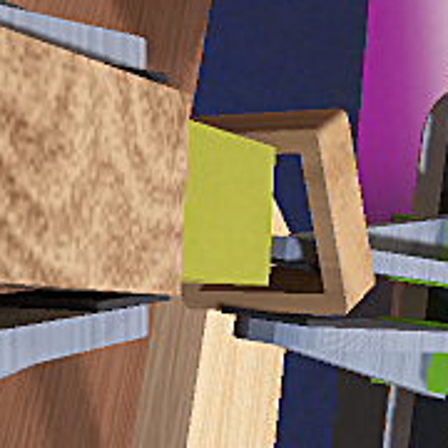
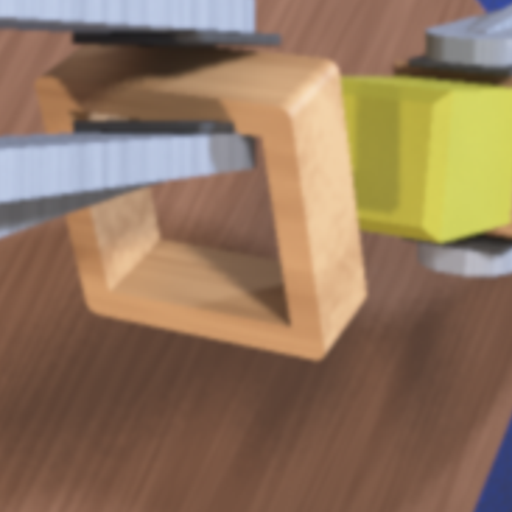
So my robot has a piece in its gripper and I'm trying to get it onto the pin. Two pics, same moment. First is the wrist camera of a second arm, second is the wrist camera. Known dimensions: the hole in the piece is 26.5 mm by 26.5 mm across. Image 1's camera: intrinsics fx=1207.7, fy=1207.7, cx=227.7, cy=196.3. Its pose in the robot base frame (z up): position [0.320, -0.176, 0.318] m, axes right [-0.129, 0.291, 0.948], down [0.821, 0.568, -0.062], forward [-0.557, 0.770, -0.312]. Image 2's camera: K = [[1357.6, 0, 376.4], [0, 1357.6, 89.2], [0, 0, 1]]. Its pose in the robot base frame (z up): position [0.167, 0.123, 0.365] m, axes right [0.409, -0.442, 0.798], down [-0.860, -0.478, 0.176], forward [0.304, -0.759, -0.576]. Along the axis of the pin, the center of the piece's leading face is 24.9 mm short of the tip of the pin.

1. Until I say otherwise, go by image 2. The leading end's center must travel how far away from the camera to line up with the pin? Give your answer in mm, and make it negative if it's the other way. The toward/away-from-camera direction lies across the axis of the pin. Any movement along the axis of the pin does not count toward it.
-7.8
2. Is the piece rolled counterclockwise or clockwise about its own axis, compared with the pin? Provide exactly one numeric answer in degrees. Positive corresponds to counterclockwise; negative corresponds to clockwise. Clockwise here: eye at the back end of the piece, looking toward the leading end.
-1
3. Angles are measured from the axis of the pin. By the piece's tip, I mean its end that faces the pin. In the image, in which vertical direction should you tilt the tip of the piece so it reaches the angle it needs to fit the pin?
Down
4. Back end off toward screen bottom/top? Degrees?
Toward screen bottom, 26°
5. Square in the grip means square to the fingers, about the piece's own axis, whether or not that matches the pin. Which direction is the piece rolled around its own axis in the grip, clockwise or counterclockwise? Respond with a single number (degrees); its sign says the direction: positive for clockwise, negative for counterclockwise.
7
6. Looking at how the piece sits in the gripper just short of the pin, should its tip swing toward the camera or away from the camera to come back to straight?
Its tip should swing 5° away from the camera.
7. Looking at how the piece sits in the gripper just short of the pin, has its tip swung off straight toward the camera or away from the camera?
Its tip has swung 5° toward the camera.
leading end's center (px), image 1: (246,225)
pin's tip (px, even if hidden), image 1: (217,216)
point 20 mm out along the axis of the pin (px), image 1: (273,227)
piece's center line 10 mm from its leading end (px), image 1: (271,205)
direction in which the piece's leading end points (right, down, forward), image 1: [-0.47, 0.34, -0.81]
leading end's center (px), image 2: (230,168)
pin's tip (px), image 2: (372,158)
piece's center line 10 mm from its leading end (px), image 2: (190,209)
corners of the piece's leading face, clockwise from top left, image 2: (91,32), (338,58), (368,303), (139,260)
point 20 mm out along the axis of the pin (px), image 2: (303,167)
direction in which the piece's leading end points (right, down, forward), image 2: [0.40, -0.45, 0.80]
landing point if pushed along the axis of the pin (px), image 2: (323,157)
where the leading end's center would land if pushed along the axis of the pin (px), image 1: (176,211)
